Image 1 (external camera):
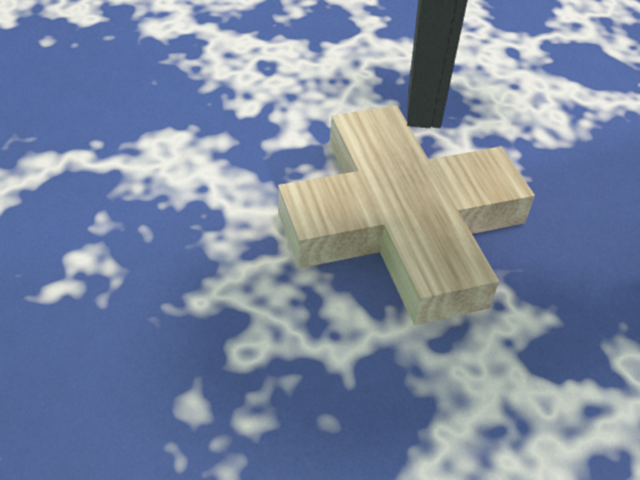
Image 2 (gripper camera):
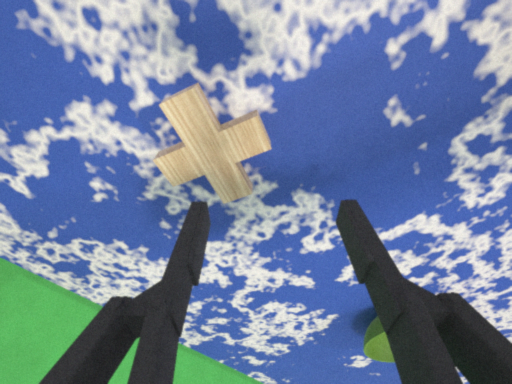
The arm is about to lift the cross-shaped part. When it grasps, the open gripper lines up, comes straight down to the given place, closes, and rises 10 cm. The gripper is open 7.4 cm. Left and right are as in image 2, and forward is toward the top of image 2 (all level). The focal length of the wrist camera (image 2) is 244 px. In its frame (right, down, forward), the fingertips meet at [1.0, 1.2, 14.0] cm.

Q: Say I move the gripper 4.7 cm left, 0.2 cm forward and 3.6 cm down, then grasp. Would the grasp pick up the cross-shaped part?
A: No

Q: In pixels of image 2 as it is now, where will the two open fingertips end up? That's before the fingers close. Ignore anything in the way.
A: [148, 176] and [255, 175]

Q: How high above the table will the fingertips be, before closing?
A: 2.1 cm

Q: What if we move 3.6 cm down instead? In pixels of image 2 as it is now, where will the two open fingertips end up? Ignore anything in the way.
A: [216, 178] and [323, 177]

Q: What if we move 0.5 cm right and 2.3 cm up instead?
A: [211, 243] and [359, 241]

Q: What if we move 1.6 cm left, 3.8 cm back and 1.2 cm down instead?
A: [195, 241] and [299, 240]

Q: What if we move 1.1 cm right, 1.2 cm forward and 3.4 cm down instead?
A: [230, 165] and [343, 164]

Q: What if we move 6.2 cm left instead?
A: [101, 213] and [230, 211]

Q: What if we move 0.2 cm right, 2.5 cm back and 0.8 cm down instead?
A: [218, 232] and [329, 231]

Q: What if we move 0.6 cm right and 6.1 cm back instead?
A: [226, 276] and [328, 274]

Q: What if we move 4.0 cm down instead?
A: [217, 175] and [322, 174]
